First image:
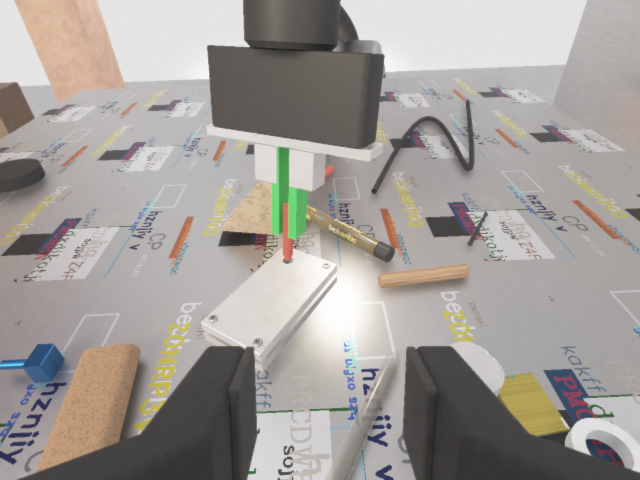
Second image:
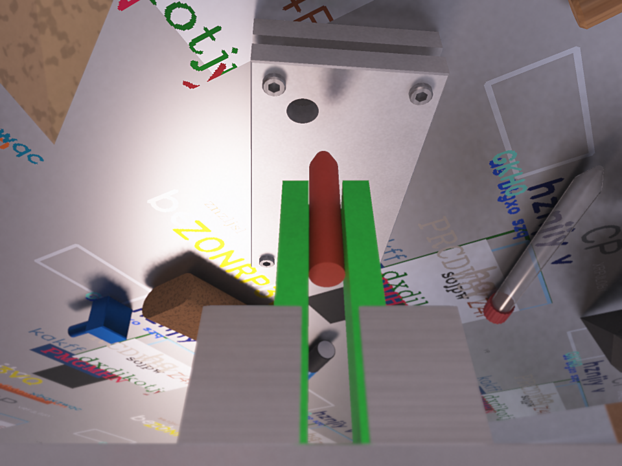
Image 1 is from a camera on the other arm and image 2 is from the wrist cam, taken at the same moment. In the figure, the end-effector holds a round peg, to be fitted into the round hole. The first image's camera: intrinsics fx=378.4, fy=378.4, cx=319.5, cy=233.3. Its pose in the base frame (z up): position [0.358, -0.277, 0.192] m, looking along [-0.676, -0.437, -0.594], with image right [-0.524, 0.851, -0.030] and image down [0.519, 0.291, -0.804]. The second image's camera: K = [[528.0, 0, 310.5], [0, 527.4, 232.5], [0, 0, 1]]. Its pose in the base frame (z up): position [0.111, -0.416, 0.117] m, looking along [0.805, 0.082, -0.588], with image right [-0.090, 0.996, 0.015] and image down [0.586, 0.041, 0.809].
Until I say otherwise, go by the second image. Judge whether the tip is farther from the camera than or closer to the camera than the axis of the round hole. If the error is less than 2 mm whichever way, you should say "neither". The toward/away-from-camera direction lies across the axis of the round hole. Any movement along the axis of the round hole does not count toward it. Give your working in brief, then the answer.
The second image: tip at x=323, y=157, round hole at x=302, y=111
The first image: tip at x=287, y=259, round hole at x=287, y=260
Let g be the gap along the axis, d the offset away from the second image's camera, and s the offset to the right in the second image
s ≈ 4.8 mm
In the second image it looks 11.1 mm out along the axis: 0.66 g + 0.75 d - 0.02 s = 11.1
In the first image it looks 0.7 mm out along the axis: 0.77 g - 0.54 d - 0.35 s = 0.7
Solving: g = 8.4 mm, d = 7.5 mm
Final answer: Farther

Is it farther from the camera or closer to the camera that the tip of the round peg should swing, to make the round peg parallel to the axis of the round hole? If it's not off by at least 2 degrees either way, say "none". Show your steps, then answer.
If it were straight, the round peg would be seen about 46° from end-on
It's seen about 34° from end-on
Its tail end leans 46 - 34 = 12° closer to the camera, so its tip points farther from the camera
Final answer: Closer
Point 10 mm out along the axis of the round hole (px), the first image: x=286, y=249
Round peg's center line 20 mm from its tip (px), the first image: x=288, y=232
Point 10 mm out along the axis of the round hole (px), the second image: x=302, y=140
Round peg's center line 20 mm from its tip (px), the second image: x=324, y=209
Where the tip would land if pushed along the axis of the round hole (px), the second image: x=322, y=133
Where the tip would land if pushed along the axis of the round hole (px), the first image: x=288, y=268

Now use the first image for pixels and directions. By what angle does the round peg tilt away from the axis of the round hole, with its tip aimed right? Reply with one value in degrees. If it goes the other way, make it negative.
-6
